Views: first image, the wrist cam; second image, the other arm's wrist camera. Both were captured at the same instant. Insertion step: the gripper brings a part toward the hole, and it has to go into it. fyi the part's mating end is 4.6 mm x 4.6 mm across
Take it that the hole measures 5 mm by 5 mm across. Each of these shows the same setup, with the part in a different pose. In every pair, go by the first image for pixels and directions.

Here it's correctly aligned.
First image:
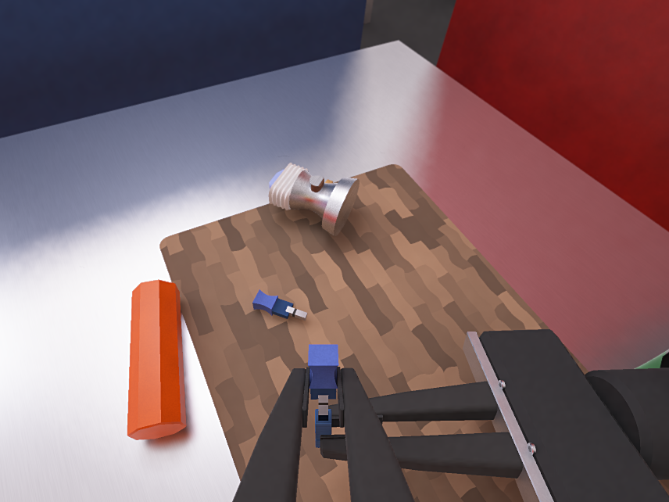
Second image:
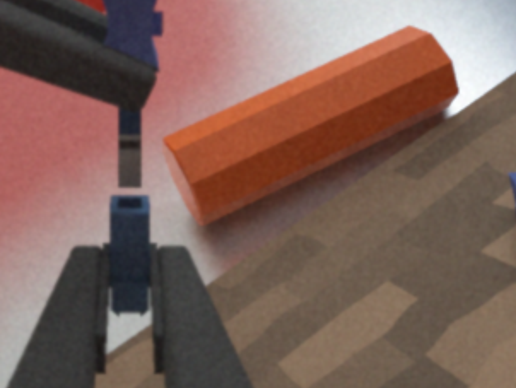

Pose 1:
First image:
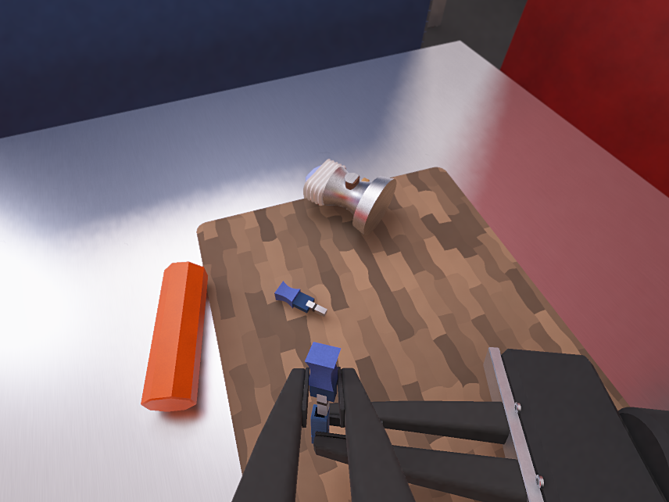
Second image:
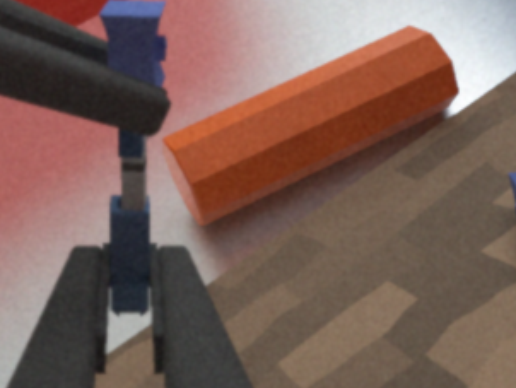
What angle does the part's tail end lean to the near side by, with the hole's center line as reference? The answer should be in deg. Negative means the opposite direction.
0
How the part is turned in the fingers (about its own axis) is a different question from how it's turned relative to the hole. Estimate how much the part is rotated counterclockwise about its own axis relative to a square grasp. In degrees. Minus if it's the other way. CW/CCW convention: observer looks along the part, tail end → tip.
-17
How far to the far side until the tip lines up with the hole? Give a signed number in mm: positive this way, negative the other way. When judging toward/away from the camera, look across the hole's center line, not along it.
-1
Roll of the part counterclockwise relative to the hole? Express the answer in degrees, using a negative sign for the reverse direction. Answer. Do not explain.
-8
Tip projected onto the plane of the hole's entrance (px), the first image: (323, 411)
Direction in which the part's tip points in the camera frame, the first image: [-0.01, 0.81, 0.58]

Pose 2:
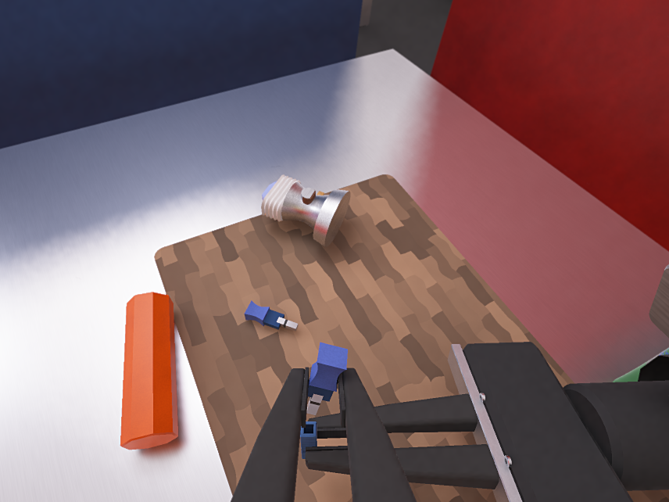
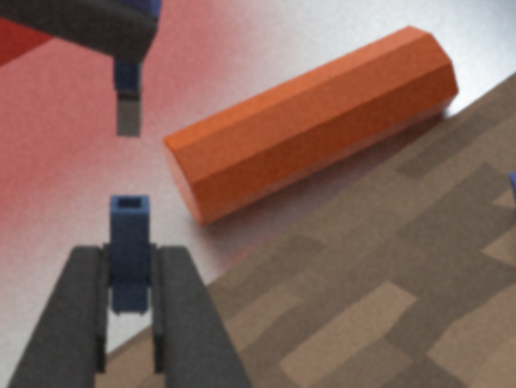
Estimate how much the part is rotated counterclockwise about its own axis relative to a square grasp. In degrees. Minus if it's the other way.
-7
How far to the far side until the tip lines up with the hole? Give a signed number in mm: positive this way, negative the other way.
0
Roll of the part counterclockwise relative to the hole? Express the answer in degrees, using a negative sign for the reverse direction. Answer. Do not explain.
-7
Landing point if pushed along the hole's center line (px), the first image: (312, 428)
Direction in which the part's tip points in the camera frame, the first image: [-0.25, 0.79, 0.56]

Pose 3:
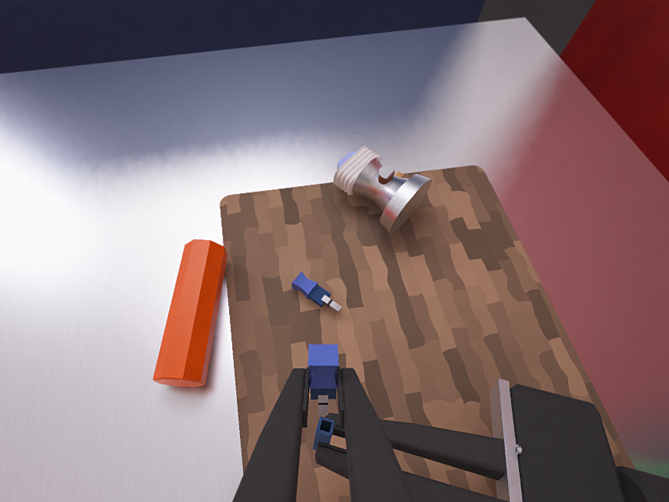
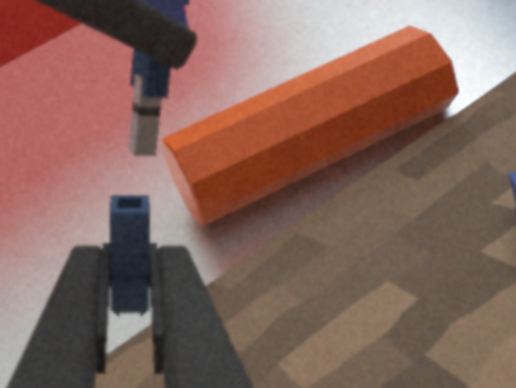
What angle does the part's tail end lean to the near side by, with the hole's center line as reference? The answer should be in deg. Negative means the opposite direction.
-6
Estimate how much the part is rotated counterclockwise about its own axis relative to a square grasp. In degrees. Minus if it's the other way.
0
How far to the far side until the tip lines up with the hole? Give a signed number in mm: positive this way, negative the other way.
-3
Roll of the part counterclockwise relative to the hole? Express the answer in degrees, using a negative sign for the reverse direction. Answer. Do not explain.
15
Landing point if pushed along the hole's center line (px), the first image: (321, 419)
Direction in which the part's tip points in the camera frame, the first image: [-0.01, 0.81, 0.58]

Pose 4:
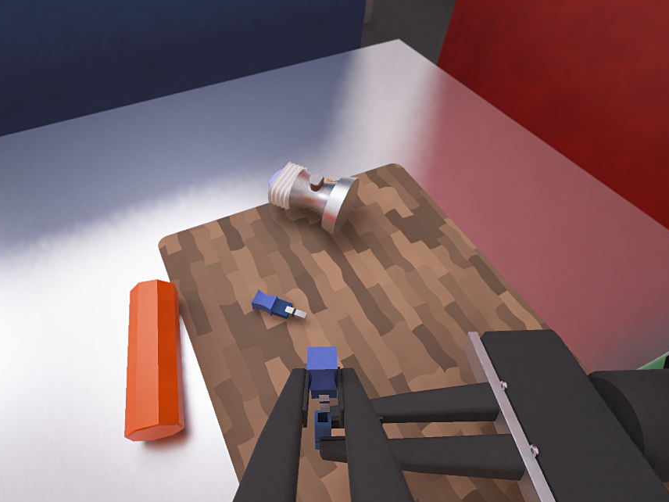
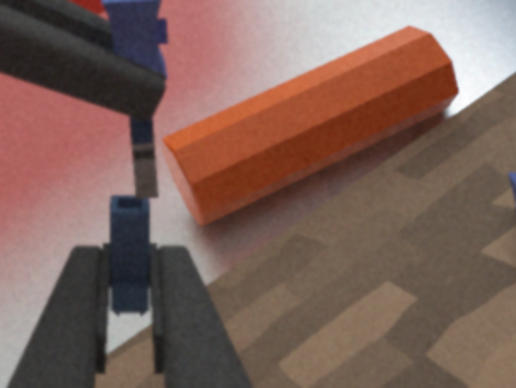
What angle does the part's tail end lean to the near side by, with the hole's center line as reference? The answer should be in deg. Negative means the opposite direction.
4
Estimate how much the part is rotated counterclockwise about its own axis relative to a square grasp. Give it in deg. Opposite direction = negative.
0
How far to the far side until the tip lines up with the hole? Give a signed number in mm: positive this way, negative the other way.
-3
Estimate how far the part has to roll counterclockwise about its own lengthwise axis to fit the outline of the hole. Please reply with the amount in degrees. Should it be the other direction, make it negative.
0
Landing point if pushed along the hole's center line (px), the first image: (325, 410)
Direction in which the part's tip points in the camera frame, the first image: [0.02, 0.77, 0.64]
